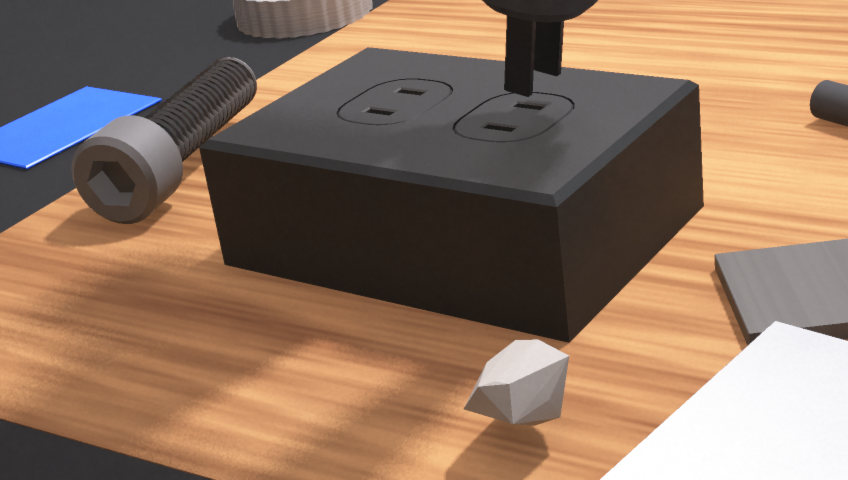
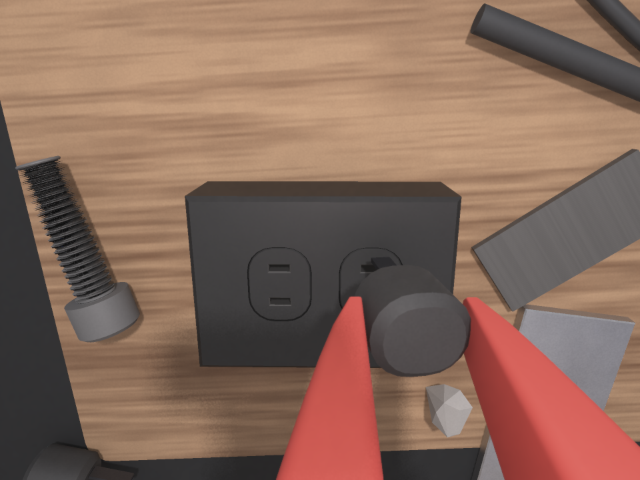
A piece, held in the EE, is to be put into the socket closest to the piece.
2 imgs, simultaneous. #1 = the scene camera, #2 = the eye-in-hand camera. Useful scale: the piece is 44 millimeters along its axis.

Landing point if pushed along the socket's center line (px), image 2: (377, 270)
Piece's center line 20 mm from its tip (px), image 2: (396, 301)
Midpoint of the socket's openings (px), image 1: (513, 116)
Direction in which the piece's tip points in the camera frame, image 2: [-0.14, -0.28, 0.95]
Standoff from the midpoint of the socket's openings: 6 mm
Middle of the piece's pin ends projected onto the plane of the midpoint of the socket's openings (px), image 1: (535, 107)
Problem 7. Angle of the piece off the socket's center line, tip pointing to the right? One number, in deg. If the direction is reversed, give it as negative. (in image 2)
-9
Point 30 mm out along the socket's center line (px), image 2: (379, 325)
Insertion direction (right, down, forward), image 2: [0.01, -0.29, 0.96]
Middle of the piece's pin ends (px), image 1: (532, 83)
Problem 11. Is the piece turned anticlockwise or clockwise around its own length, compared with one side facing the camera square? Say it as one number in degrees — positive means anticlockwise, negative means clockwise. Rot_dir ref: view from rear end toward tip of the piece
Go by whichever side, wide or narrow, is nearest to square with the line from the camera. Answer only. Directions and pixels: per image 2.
-35
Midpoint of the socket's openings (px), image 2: (370, 285)
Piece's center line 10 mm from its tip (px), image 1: (534, 41)
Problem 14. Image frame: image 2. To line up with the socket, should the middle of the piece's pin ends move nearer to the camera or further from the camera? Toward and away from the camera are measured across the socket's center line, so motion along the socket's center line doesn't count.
Further
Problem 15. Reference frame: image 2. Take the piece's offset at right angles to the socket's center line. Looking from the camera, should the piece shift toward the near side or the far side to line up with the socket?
Far side
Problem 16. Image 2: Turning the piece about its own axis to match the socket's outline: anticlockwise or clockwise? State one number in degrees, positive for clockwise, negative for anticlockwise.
0
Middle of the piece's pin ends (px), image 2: (379, 276)
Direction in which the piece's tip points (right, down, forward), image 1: [0.00, 0.85, 0.53]
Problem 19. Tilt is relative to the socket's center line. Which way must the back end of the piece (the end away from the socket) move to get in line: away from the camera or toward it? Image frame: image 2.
Toward it
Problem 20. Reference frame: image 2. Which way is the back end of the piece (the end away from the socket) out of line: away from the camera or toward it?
Away from the camera
